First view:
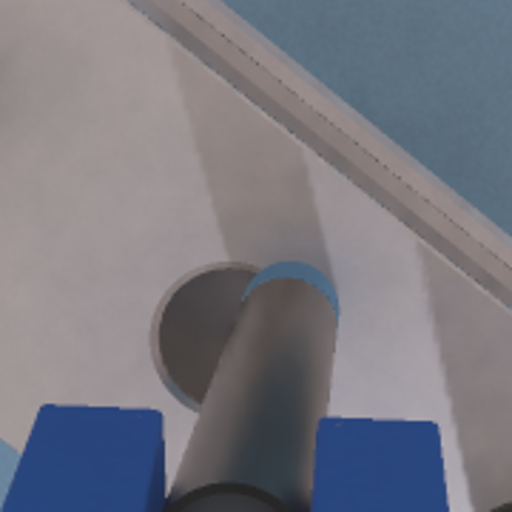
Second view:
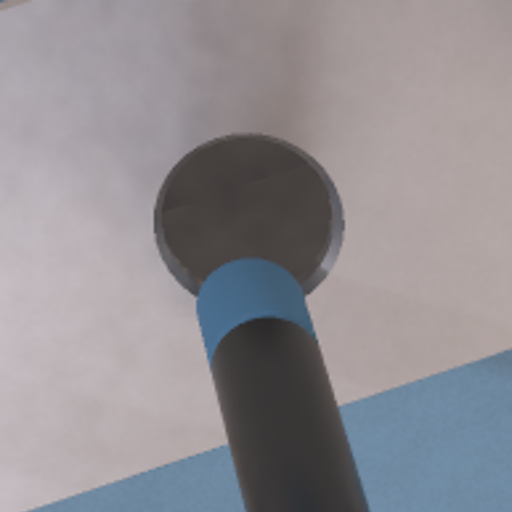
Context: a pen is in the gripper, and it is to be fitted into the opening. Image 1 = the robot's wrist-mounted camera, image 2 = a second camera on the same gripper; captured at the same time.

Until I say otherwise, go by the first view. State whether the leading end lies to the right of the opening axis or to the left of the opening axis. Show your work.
Leading end at [291, 307], opening at [231, 342]
Gap along the axis ≈ 0.1 mm
Pushed straight in, it lands at [291, 307]
Its miss has a component of 61.4 px to the right
Scale that way ≈ 9.53 px/mm
Offset = 61.4 / 9.53 = 6.4 mm
Final answer: Right

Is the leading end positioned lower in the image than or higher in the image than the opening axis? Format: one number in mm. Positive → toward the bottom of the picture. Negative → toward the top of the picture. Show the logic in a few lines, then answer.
Leading end at [291, 307], opening at [231, 342]
Gap along the axis ≈ 0.1 mm
Pushed straight in, it lands at [291, 307]
Its miss has a component of 34.8 px toward the top of the picture
Scale that way ≈ 9.41 px/mm
Offset = 34.8 / 9.41 = 3.7 mm
Final answer: -3.7
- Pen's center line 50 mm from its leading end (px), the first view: [262, 424]
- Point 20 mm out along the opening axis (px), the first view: [215, 385]
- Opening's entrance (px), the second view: [250, 226]
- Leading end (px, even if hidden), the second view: [249, 302]
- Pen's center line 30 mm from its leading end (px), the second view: [304, 500]
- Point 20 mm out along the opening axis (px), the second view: [287, 353]
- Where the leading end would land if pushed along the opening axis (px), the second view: [249, 302]
